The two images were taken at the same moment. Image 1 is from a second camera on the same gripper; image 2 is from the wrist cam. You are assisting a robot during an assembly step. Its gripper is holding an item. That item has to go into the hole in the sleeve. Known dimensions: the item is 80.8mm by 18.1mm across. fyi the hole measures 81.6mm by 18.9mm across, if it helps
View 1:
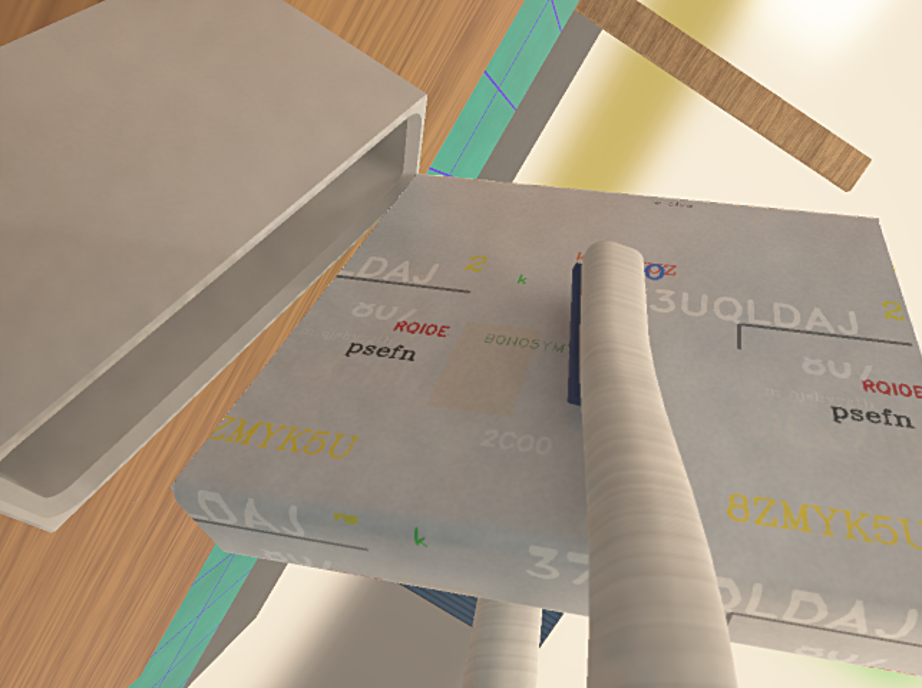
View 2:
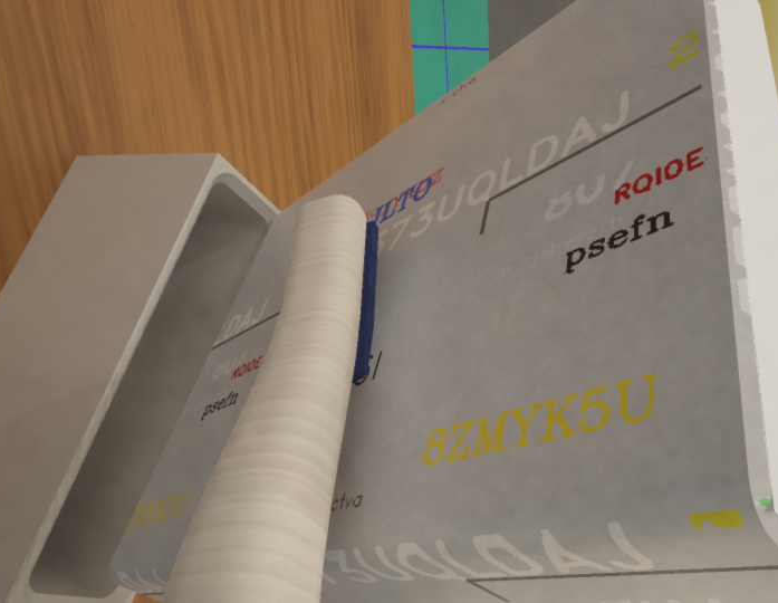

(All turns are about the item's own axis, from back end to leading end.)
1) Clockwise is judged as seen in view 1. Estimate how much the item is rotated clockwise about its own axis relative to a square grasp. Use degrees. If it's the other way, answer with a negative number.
3.2
